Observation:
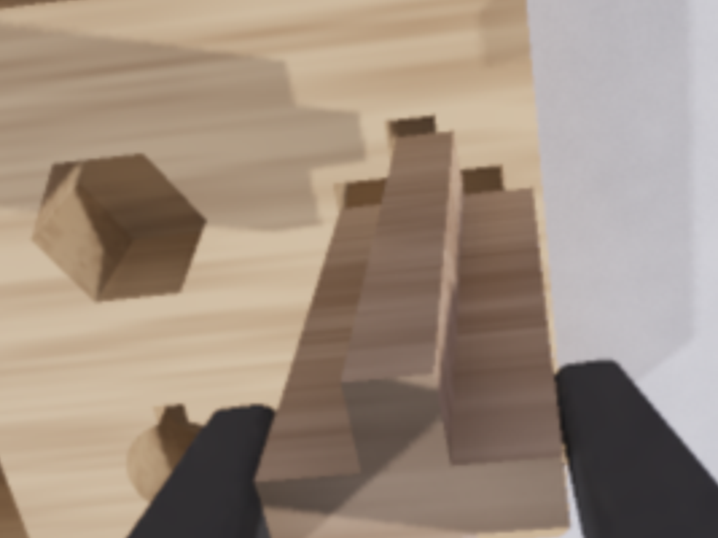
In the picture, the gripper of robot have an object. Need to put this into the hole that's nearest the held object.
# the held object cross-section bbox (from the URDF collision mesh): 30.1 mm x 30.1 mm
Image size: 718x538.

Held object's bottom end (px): [439, 223]
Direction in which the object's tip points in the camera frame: [0.06, -0.41, 0.91]
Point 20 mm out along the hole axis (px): [418, 249]
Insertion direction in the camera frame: [0.01, -0.41, 0.91]
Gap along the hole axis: 21.8 mm
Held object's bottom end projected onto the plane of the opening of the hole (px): [438, 168]
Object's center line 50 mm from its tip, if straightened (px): [441, 429]
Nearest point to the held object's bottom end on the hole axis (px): [418, 254]

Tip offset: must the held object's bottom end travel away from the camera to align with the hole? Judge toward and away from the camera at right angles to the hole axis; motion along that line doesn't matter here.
Yes

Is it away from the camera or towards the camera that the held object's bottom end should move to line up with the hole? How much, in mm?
Away, 5.5 mm

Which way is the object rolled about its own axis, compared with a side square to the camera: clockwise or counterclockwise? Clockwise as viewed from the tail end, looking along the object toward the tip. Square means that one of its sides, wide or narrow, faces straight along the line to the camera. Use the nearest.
Counterclockwise

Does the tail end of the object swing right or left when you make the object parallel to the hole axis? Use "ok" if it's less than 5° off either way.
ok
